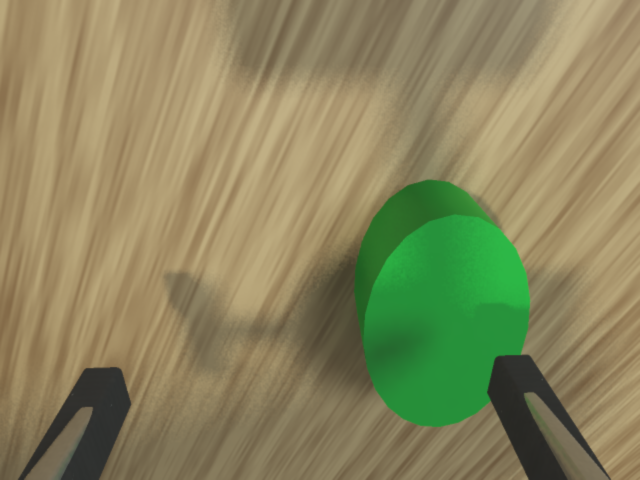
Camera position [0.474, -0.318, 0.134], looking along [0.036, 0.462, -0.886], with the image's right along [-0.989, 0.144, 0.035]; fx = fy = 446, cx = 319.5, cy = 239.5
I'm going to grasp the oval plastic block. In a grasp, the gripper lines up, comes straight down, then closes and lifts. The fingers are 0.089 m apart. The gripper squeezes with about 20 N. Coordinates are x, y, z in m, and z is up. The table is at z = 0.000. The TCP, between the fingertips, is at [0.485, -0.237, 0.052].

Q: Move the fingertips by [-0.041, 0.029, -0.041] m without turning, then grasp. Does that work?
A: Yes

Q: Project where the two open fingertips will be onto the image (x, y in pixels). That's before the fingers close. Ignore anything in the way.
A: [310, 341] and [560, 334]

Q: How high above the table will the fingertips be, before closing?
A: 0.011 m

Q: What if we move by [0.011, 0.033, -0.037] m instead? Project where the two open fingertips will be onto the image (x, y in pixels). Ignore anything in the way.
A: [167, 379] and [418, 371]

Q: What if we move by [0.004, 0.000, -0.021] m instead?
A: [139, 332] and [448, 323]
